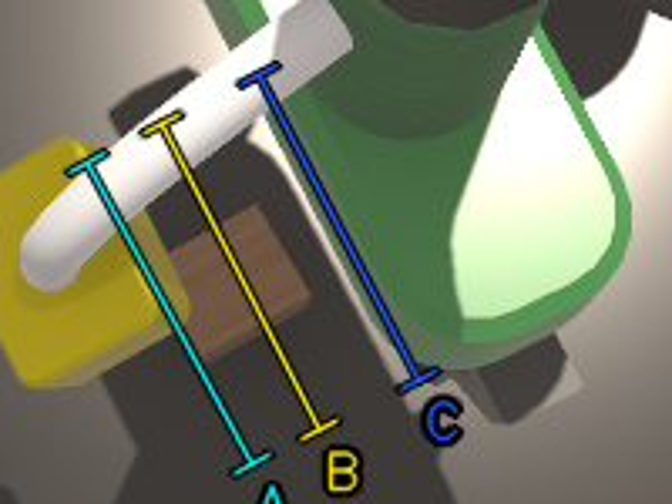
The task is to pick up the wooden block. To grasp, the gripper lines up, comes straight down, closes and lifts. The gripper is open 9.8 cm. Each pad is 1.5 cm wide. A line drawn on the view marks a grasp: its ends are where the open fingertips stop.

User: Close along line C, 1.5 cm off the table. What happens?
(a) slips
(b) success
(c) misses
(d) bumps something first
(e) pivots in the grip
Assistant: c
